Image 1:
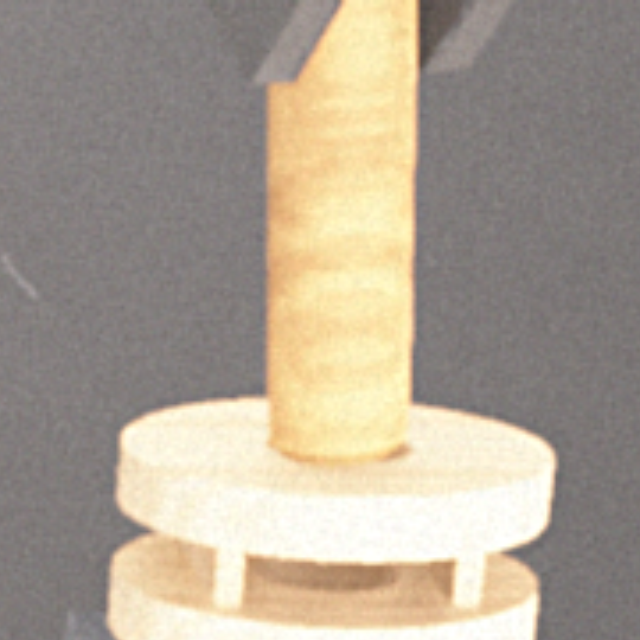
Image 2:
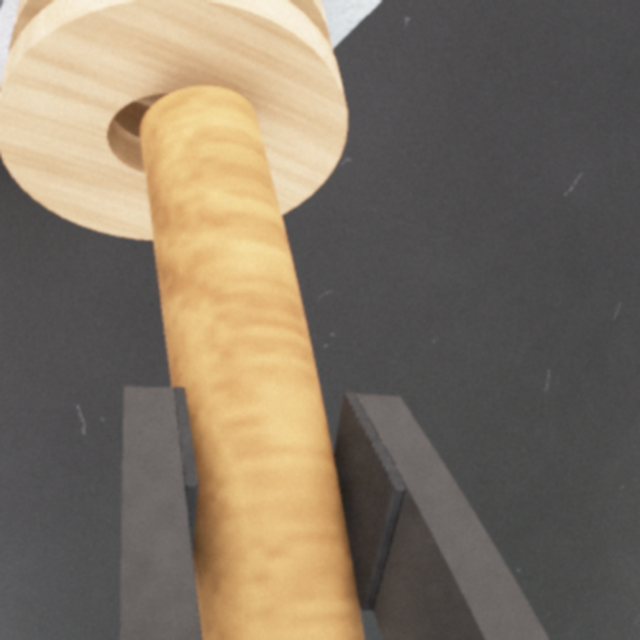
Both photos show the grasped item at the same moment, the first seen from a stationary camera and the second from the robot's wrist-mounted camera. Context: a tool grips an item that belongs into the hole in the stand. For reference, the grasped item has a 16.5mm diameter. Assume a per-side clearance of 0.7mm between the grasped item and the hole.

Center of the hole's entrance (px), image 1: (339, 446)
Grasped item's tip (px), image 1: (337, 451)
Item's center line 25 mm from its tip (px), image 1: (339, 248)
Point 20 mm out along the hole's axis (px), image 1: (354, 284)
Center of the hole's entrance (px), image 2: (167, 137)
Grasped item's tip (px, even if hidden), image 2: (197, 119)
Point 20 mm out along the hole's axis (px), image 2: (168, 243)
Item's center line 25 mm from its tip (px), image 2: (223, 257)
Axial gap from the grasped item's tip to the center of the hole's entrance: 0.8 mm
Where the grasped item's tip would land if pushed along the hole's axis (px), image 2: (196, 115)
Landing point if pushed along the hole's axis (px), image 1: (336, 457)
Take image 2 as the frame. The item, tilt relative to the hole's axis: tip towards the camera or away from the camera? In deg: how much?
0 degrees
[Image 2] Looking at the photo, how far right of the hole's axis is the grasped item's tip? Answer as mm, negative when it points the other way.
4.2
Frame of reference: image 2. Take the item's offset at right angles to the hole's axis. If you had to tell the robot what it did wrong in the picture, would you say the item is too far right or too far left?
I'd say it's too far right.
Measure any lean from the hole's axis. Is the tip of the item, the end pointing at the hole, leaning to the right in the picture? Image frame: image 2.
No
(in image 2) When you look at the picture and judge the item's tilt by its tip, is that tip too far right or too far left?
The tip is too far left.
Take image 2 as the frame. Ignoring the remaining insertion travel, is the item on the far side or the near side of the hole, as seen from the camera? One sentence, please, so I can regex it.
It is on the near side.
